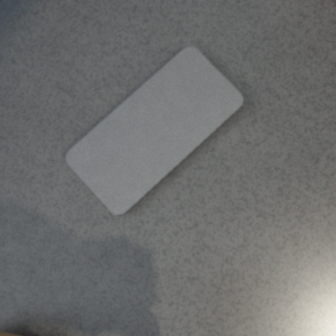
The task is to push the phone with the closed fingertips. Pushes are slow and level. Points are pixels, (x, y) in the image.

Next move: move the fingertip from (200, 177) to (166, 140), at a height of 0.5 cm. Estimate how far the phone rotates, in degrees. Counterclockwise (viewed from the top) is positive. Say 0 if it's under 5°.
0
